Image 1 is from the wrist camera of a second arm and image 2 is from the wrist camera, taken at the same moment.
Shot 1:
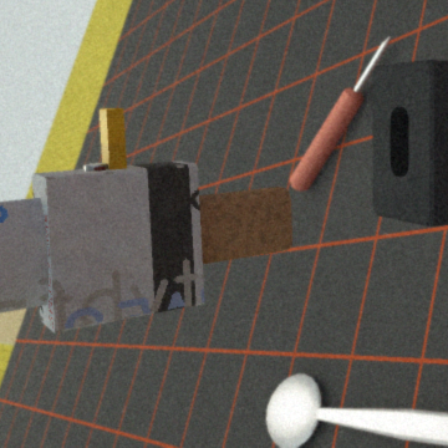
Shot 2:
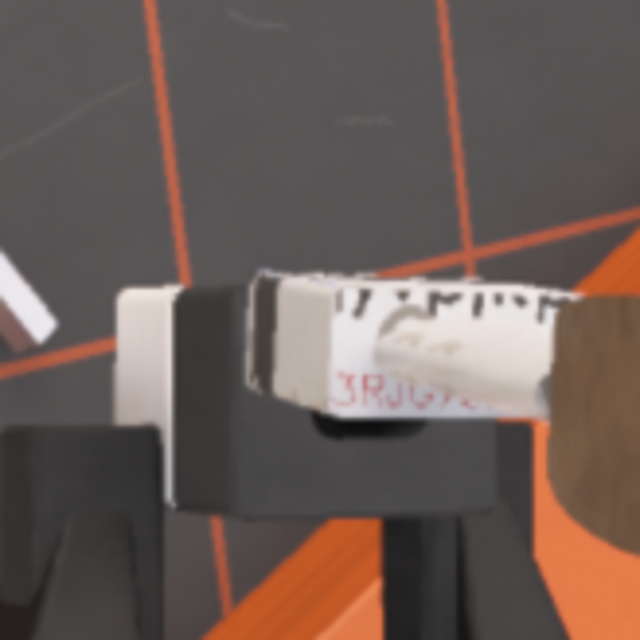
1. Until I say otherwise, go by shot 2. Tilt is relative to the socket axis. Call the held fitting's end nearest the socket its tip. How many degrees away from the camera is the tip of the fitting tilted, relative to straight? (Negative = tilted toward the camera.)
3.0°

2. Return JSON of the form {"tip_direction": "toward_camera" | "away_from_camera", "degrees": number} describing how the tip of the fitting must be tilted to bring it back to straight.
{"tip_direction": "toward_camera", "degrees": 3.0}

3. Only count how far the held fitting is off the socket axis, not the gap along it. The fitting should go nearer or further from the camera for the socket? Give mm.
Further, 8.9 mm.

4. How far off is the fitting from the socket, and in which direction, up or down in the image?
5.2 mm up

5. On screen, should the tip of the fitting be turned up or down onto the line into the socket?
down
